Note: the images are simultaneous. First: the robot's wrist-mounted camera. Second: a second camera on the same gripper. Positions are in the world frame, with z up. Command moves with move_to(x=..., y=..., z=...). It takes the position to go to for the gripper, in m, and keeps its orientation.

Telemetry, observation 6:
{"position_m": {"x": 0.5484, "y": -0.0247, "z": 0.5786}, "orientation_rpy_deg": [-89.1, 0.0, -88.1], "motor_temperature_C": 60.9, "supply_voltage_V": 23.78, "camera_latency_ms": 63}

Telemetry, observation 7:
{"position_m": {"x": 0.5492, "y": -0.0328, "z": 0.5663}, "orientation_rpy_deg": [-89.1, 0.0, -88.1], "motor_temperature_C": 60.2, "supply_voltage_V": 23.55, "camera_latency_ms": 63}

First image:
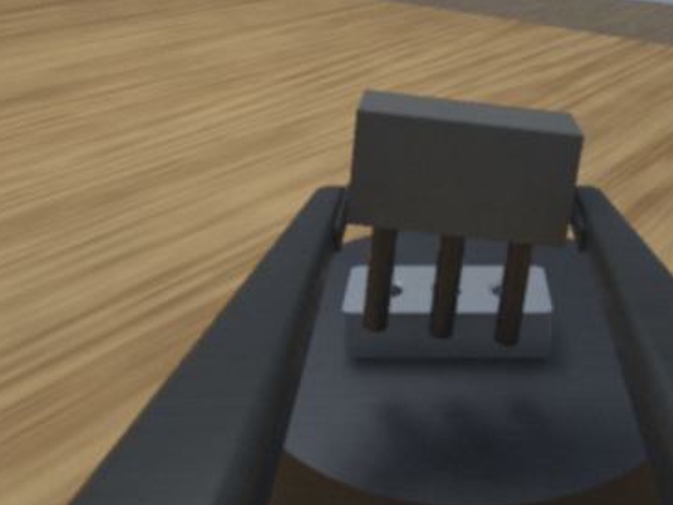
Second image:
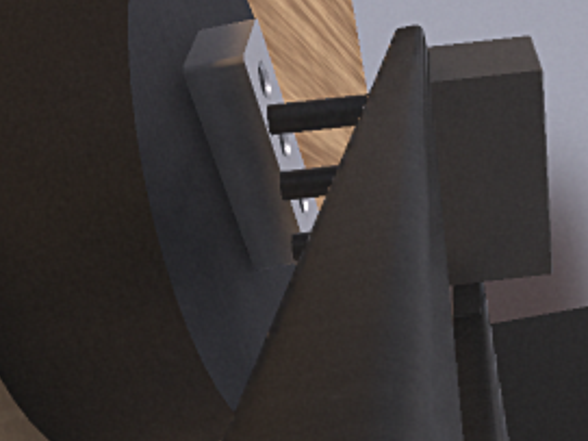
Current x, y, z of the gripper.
{"x": 0.5492, "y": -0.0328, "z": 0.5663}
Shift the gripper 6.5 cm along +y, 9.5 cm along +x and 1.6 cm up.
move_to(x=0.6442, y=0.0322, z=0.5823)
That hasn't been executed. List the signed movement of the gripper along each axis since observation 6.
{"x": 0.0008, "y": -0.0081, "z": -0.0123}
